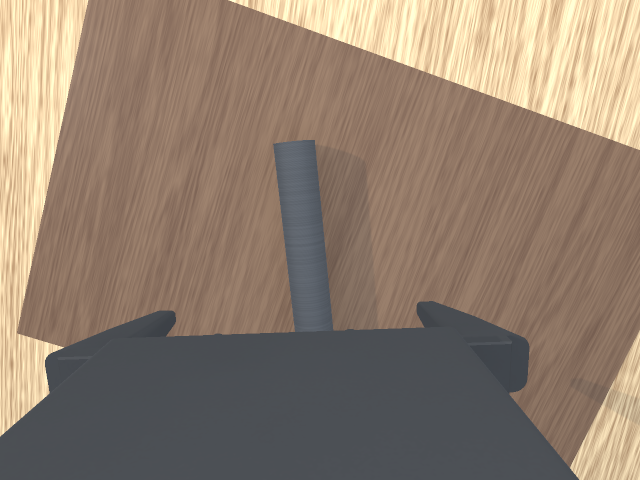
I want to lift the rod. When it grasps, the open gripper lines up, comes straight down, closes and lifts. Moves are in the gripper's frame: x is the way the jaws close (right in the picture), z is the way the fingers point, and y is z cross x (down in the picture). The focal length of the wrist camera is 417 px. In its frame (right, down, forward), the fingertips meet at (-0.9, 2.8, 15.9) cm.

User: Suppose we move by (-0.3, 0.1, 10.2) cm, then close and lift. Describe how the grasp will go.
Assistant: The fingers miss it, and close on air.

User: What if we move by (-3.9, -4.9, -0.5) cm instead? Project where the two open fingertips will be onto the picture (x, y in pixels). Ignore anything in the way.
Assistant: (44, 192) and (308, 182)

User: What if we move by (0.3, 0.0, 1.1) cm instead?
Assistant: (191, 306) and (416, 298)
